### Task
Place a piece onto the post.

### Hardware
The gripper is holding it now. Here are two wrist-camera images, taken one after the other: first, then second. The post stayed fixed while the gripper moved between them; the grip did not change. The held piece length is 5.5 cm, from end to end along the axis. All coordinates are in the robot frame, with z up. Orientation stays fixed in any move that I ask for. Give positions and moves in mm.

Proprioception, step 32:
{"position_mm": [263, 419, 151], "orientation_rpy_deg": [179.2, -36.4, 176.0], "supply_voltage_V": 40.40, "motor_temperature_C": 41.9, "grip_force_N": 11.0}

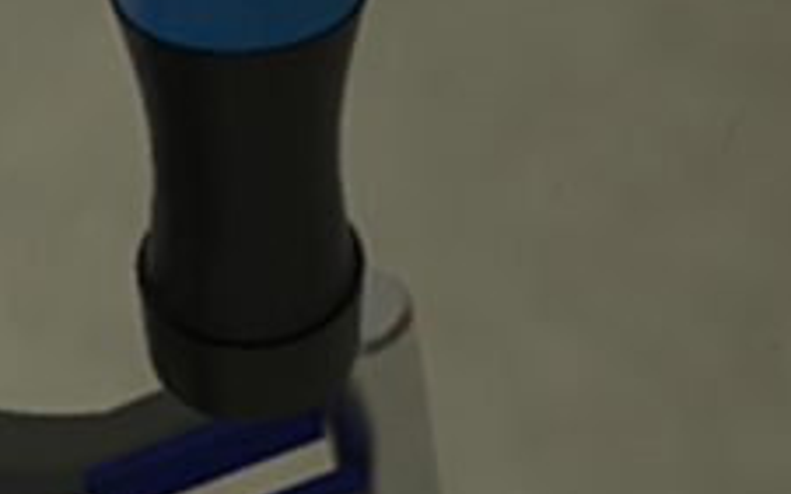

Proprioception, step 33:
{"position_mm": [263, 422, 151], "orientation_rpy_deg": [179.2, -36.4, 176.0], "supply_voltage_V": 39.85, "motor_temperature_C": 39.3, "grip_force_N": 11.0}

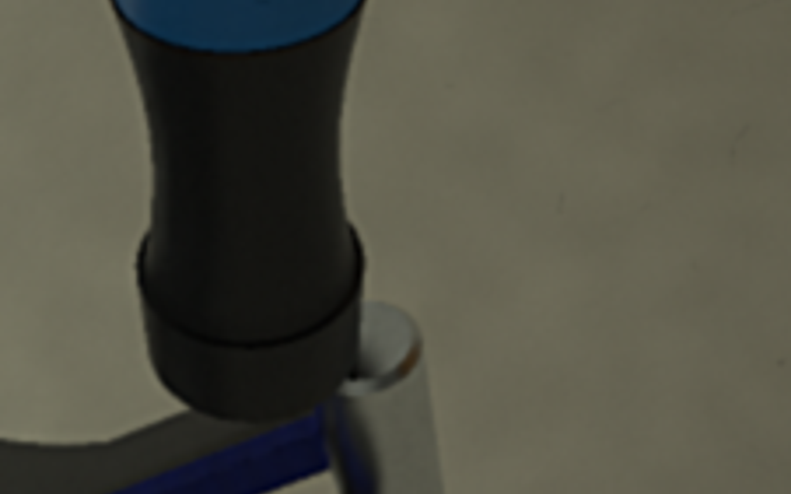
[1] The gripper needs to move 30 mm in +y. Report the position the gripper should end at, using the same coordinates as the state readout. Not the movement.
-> [263, 452, 151]
